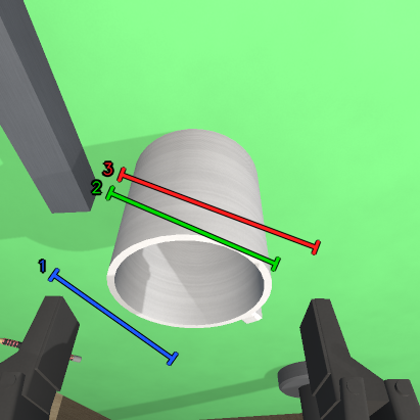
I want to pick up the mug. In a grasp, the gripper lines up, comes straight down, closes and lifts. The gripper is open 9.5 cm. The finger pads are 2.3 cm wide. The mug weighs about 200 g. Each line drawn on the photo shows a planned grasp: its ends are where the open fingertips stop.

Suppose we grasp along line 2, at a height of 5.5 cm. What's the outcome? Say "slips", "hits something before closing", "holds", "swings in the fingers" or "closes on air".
holds
